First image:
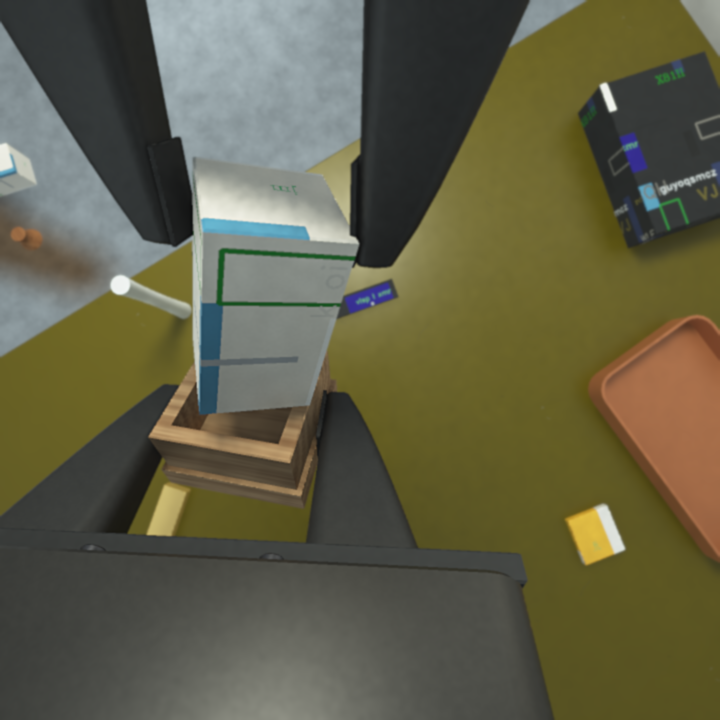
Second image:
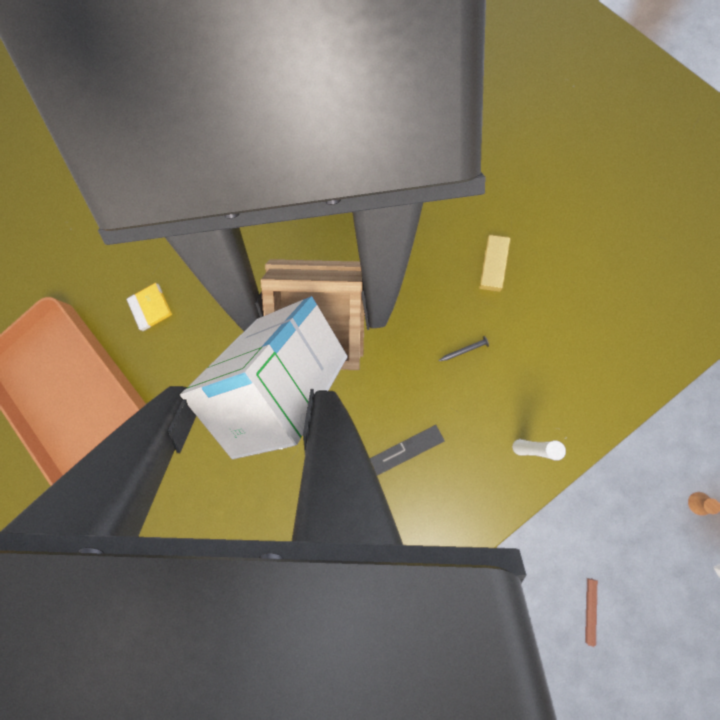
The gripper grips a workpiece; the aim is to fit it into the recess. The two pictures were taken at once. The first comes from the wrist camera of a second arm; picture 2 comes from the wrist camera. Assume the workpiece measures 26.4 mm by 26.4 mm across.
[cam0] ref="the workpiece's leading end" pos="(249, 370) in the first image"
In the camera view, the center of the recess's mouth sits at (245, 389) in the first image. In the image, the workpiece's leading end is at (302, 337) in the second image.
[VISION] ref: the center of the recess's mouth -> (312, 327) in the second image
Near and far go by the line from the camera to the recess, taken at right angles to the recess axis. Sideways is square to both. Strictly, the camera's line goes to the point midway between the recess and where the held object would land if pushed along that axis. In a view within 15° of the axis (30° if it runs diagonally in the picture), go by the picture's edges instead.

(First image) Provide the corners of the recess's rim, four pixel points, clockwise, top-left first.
(217, 345), (310, 358), (278, 444), (170, 425)

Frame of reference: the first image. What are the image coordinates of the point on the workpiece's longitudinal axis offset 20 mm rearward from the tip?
(257, 312)

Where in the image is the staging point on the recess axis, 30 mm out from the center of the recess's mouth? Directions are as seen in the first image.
(217, 308)

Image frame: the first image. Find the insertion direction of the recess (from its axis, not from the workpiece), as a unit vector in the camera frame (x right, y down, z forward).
[0.01, 0.66, 0.75]

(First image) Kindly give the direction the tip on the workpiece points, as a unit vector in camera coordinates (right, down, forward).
[-0.27, 0.68, 0.68]

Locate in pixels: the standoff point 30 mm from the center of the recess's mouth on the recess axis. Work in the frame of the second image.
(302, 363)

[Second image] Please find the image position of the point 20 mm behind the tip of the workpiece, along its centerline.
(279, 366)

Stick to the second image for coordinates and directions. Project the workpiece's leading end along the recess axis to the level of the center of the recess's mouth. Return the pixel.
(305, 328)

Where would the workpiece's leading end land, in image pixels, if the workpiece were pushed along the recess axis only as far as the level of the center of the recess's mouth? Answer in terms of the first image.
(255, 390)

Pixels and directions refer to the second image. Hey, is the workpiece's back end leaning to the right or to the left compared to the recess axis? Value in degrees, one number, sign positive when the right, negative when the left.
-12

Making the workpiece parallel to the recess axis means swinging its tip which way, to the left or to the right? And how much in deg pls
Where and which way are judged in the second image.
12° left

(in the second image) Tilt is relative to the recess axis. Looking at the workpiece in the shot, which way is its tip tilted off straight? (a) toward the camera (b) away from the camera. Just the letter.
a

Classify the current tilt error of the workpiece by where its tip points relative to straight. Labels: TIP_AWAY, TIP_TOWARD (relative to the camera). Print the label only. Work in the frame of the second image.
TIP_TOWARD

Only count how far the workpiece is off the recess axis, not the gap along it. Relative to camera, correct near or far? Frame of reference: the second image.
Near

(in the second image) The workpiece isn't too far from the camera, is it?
Yes, it is.

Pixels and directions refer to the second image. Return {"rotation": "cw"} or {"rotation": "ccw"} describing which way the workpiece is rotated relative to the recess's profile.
{"rotation": "ccw"}

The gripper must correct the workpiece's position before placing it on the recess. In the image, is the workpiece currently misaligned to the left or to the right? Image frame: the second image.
To the left

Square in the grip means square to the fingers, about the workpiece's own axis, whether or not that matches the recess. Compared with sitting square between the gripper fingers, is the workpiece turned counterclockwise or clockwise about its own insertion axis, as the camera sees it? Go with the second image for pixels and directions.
Counterclockwise

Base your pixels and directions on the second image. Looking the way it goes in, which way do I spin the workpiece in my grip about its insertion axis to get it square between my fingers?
Clockwise
